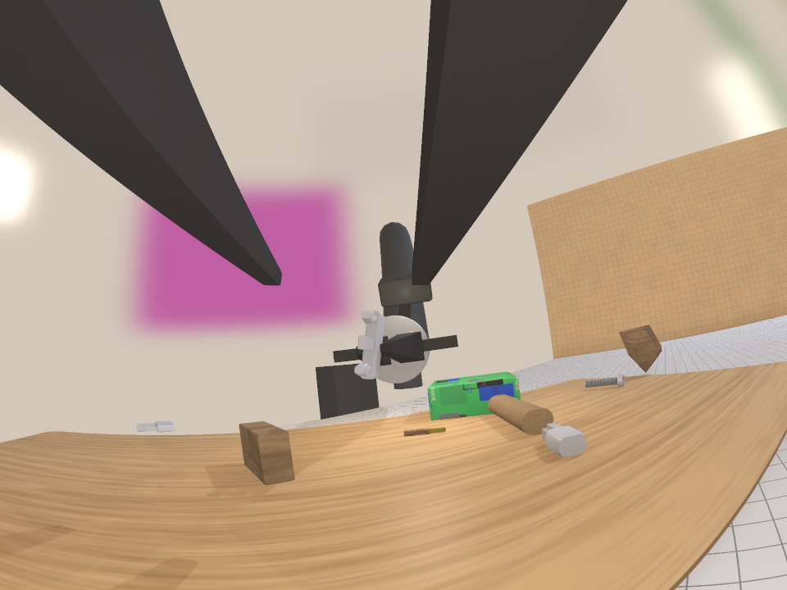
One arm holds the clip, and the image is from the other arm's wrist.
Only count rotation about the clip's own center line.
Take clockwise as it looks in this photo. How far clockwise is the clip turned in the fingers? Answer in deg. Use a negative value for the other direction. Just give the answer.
13

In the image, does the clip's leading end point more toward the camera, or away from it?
toward

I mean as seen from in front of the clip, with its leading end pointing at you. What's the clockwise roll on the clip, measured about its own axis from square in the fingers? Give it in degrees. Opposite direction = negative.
13

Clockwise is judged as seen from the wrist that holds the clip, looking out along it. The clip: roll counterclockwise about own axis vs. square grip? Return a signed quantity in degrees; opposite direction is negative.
13
